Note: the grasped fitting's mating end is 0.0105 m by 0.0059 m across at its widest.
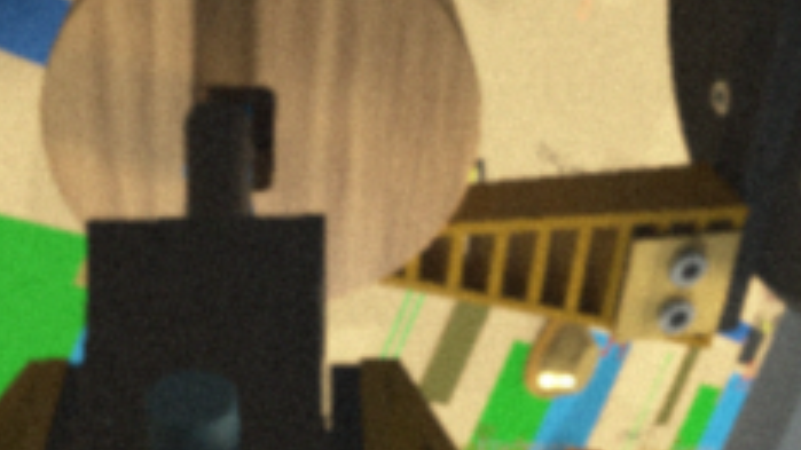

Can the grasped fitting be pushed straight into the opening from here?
Not yet. Swing the grasped fitting's rear end 2.0 degrees to the left, pivoting on its tip. Roll it 2.4 degrees clockwise, as seen from its rear end. Shift the grasped fitting 2 mm to the right and 1 mm toward the viewer. Then slide it straight in.
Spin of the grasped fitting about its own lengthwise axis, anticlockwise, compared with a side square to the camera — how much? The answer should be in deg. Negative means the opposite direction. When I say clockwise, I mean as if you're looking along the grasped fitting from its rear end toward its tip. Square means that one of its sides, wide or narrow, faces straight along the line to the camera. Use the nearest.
4.1
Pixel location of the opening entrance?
[238, 139]
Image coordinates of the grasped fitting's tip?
[221, 148]
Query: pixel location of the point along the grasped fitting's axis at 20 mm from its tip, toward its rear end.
[217, 260]
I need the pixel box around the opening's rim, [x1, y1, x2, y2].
[201, 84, 276, 193]
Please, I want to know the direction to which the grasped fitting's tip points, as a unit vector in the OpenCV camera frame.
[-0.05, -0.53, 0.85]
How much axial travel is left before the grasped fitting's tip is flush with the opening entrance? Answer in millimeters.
1 mm
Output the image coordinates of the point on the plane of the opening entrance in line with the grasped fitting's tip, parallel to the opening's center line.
[222, 144]
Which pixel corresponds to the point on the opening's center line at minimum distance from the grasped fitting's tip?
[237, 144]
